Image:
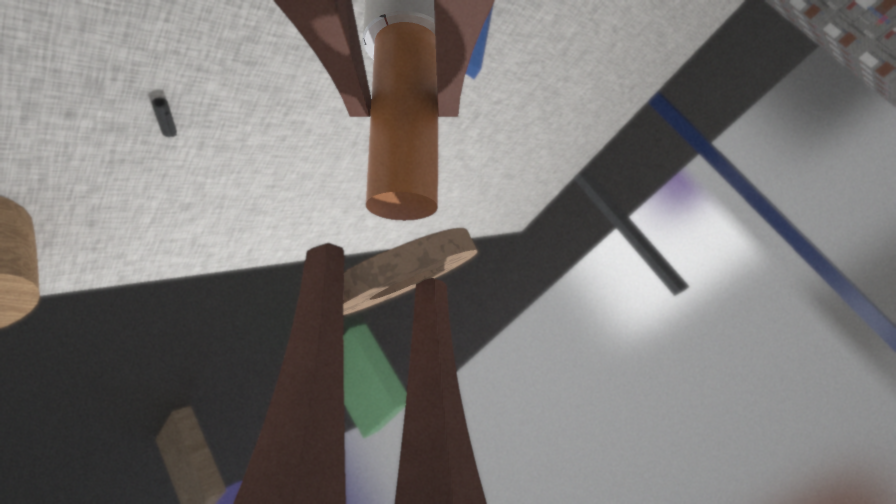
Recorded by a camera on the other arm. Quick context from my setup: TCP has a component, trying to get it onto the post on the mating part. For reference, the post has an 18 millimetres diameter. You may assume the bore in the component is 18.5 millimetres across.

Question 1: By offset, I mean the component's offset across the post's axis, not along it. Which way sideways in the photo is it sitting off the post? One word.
left
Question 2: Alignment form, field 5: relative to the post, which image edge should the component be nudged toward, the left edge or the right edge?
Right edge
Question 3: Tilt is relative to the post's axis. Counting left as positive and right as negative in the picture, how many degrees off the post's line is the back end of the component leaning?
-25°
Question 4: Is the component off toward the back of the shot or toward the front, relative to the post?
Toward the back
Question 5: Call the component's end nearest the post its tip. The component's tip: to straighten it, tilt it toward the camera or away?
Away, by 8°.
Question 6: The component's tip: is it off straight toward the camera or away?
Toward, by 8°.
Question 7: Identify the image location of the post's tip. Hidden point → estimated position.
[401, 207]
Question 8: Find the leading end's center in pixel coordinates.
[394, 262]
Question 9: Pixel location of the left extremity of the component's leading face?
[319, 293]
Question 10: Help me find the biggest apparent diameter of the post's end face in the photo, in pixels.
72 px
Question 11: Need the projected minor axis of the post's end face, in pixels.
29 px
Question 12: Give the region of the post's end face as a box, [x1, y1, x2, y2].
[365, 191, 437, 220]
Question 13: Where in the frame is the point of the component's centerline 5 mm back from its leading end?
[402, 280]
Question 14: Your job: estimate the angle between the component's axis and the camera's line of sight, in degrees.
82 deg
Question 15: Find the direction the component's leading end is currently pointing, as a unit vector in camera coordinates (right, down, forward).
[-0.41, -0.90, 0.12]
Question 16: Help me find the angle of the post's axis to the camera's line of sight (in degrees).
67 deg
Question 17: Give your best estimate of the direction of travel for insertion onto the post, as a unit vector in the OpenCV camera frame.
[0.00, -0.95, 0.32]
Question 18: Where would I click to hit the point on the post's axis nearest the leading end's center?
[400, 256]
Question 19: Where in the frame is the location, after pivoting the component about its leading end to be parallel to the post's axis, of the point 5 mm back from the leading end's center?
[393, 281]
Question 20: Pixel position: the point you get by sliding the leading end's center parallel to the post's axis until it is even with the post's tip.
[396, 214]
